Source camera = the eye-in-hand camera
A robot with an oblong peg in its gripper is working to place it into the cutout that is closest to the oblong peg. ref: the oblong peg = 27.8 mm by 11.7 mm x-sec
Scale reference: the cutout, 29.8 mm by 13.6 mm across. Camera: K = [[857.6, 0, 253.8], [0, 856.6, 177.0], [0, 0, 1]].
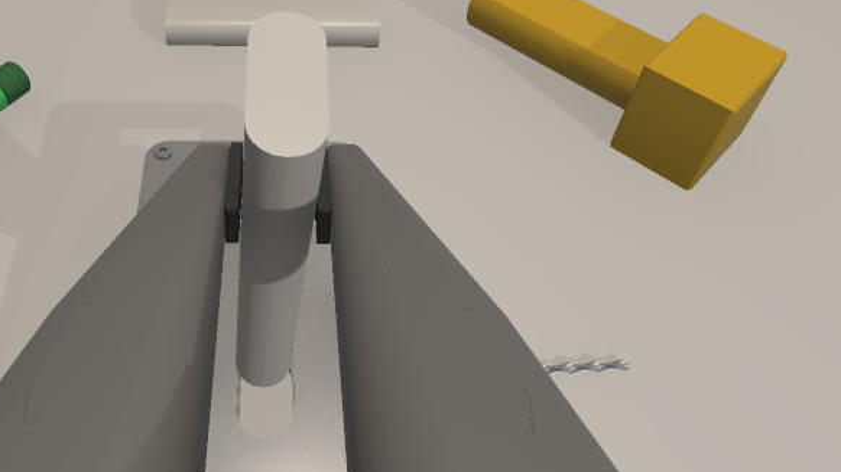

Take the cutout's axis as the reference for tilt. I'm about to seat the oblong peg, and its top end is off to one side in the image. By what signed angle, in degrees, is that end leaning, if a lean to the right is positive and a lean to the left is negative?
3°

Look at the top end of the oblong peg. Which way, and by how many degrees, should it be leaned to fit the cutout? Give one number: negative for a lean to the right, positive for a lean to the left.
+3°

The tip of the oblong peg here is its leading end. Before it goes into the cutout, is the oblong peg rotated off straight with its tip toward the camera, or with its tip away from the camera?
It's rotated with its tip away from the camera.

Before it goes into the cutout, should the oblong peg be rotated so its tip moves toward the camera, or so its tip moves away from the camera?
It should be rotated so its tip moves toward the camera.
